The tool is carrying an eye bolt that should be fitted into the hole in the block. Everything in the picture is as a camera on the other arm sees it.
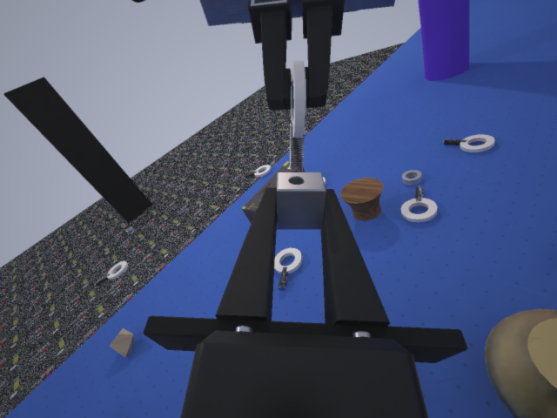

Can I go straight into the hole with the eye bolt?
Yes. It's lined up and straight, so slide it straight in.
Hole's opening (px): (296, 180)
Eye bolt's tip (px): (296, 168)
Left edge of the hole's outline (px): (289, 180)
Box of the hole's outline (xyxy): [289, 176, 304, 184]
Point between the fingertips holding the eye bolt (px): (296, 103)
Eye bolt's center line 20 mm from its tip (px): (297, 122)
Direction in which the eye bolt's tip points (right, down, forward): [0.03, 0.79, 0.61]
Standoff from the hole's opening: 6 mm
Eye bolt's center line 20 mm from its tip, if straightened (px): (297, 122)
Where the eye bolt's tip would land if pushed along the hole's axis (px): (296, 180)
